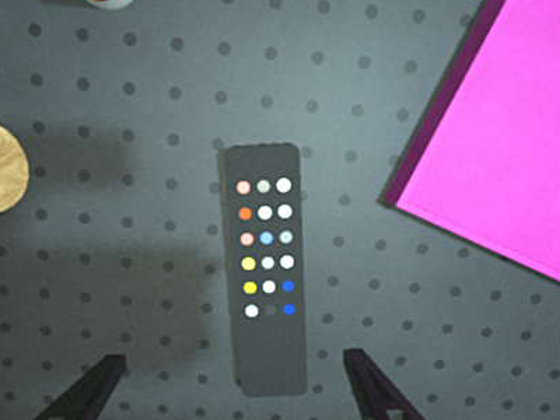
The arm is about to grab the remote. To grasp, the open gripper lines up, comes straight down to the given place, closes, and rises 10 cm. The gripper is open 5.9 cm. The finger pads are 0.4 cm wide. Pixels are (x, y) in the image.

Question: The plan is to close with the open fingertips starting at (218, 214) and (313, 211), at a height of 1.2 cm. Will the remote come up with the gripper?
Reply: Yes.
